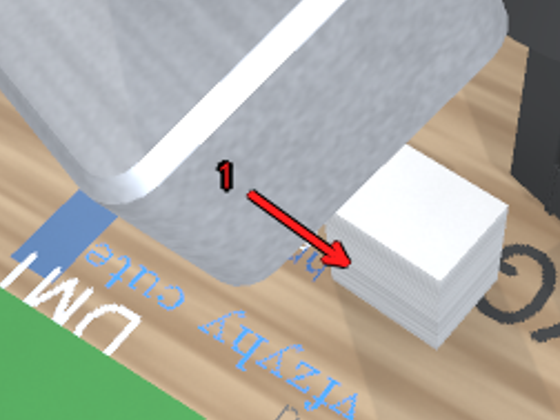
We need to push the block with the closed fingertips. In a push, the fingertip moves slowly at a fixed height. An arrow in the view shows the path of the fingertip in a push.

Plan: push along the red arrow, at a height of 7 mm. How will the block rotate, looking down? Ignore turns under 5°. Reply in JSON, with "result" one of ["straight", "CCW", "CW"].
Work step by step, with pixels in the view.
The push goes from [251, 194] to [345, 262].
In the view, it goes mostly right.
The center of mass is at [414, 244]. Projected to the push's height, it's at [414, 259].
The push's line passes below the center of mass.
Pushing right, below the center of mass, turns it counterclockwise.
Answer: {"result": "CCW"}
